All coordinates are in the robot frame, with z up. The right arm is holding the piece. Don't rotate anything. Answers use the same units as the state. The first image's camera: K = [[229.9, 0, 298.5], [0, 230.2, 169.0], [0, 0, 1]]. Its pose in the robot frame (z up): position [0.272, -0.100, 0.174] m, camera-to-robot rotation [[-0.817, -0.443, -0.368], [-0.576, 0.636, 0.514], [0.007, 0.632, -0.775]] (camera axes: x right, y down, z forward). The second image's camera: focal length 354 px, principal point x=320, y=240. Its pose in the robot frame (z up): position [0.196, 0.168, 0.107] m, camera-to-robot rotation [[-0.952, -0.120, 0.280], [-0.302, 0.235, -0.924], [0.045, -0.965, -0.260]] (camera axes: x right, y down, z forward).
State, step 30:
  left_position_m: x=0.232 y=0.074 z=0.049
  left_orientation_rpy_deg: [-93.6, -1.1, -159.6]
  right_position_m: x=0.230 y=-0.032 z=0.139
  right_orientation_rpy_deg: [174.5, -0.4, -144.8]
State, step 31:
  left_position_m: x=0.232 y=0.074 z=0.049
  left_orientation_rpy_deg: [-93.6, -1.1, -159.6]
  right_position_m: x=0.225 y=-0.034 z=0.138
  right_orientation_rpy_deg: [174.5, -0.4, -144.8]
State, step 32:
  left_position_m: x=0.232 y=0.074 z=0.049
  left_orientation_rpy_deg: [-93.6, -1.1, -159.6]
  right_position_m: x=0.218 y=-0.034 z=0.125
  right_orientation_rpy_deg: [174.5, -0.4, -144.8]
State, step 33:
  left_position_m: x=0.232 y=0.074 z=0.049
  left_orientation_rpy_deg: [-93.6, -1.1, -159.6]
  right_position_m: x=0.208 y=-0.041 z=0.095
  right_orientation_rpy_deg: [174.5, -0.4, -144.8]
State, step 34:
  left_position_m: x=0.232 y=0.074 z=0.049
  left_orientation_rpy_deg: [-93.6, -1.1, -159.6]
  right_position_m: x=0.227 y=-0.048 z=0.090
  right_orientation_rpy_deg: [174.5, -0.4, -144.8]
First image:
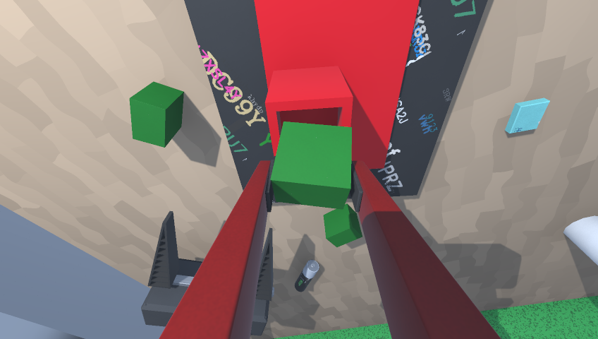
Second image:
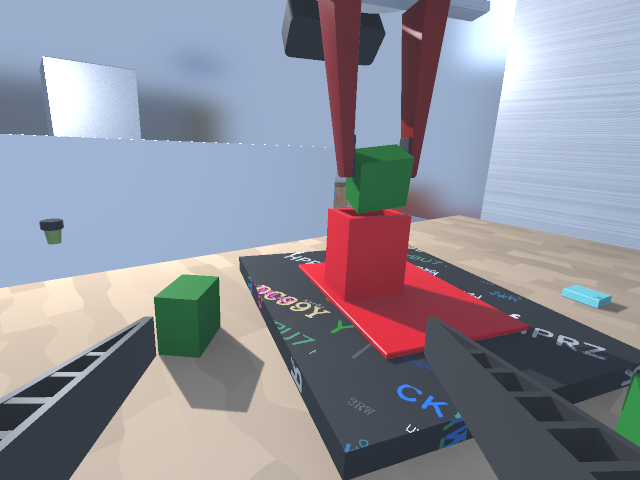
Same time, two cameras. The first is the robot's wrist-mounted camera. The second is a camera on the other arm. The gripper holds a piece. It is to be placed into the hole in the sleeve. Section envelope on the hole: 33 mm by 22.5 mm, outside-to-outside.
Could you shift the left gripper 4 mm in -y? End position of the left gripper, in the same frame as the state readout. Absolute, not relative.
x=0.232 y=0.070 z=0.049
